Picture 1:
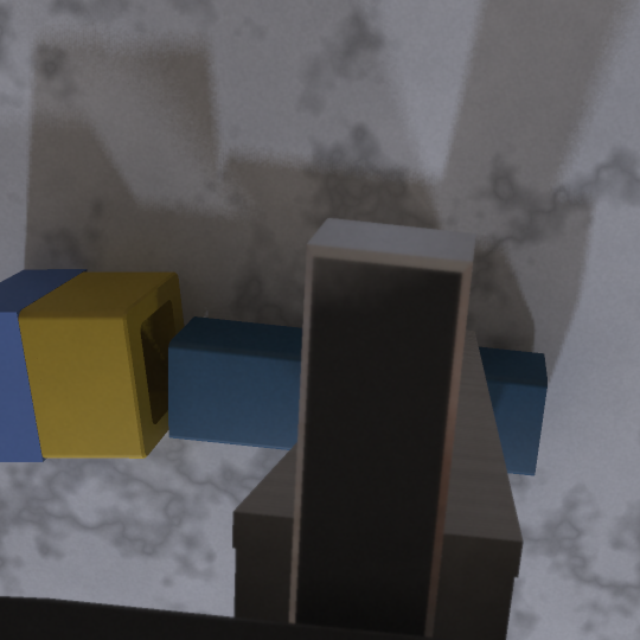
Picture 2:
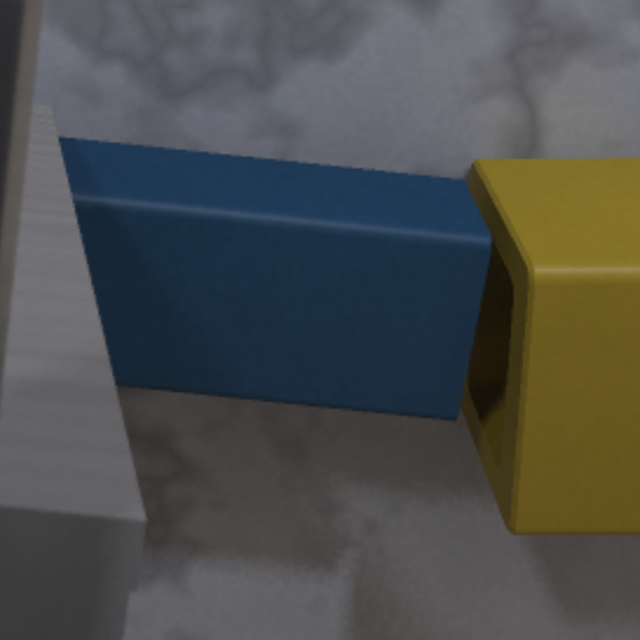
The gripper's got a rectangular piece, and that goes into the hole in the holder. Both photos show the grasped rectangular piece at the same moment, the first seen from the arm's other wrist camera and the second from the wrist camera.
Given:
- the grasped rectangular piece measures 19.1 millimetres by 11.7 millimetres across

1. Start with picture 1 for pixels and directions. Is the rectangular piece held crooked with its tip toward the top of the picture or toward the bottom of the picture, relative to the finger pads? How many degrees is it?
0.0°
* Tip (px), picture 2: [458, 297]
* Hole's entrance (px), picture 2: [489, 339]
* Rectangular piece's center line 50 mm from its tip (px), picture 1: [455, 404]
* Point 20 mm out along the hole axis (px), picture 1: [272, 360]
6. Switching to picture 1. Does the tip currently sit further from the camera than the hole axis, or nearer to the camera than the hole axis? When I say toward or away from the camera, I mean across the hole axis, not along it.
Further
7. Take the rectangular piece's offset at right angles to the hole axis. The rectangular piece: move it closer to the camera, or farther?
Closer
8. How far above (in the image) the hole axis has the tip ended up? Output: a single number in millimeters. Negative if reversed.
-3
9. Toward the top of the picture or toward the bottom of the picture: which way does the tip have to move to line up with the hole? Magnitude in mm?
Up, 3 mm
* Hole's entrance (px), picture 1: [162, 360]
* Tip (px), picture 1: [182, 375]
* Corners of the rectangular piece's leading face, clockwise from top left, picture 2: [460, 174], [493, 239], [455, 427], [427, 348]
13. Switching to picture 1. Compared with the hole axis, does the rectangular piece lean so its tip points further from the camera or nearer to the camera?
Nearer
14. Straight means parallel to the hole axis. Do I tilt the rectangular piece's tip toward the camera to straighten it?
No.
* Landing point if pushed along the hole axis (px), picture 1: [167, 375]
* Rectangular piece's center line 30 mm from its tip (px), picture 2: [137, 263]
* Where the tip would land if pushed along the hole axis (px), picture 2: [488, 297]
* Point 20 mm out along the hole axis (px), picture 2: [272, 340]
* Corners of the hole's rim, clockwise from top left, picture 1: [139, 324], [171, 297], [182, 392], [153, 427]
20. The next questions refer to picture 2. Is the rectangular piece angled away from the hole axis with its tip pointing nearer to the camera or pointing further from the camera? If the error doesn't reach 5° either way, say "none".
none
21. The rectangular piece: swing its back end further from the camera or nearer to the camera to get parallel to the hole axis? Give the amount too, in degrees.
Further, 3.5°
